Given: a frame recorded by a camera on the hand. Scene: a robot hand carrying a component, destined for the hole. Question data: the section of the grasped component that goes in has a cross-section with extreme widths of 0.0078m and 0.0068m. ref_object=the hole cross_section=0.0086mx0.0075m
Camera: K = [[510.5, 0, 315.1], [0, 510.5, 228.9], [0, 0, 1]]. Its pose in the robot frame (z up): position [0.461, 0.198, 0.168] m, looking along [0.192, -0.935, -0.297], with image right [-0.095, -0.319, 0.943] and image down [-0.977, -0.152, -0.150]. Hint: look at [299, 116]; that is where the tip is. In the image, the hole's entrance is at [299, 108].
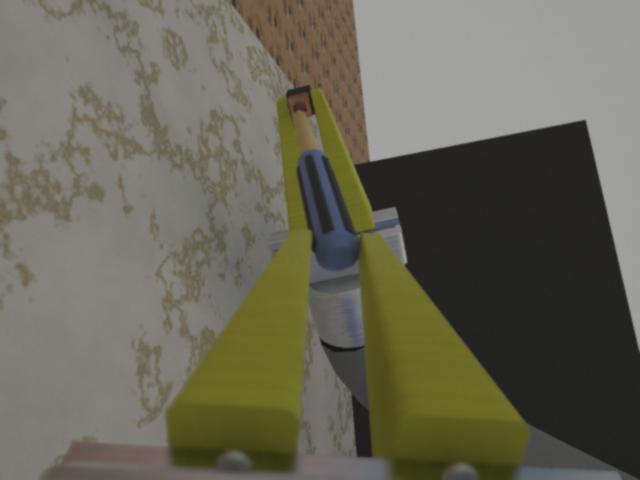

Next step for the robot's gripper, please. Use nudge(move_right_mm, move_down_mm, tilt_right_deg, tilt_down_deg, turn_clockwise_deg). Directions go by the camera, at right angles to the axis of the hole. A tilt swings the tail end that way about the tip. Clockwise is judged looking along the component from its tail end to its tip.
nudge(-0.4, -1.9, -8, -4, 2)
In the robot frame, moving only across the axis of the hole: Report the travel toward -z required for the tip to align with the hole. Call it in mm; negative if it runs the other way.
-0.1
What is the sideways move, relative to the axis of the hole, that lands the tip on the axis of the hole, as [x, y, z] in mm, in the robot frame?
[1.6, 1.2, 0.1]
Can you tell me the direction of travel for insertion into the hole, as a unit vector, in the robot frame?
[0.59, -0.78, -0.18]
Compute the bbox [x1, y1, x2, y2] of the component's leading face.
[293, 110, 305, 122]
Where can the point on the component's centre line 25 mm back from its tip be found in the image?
[303, 131]
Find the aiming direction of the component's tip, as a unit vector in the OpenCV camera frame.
[-0.11, -0.49, 0.86]
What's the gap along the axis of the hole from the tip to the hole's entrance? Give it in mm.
Unclear from nearly end-on: probably 0 to 17 mm. A look from the side would settle it.
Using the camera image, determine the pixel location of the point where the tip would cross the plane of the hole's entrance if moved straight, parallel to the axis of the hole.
[300, 111]
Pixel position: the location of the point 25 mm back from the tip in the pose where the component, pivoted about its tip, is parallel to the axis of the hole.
[296, 127]
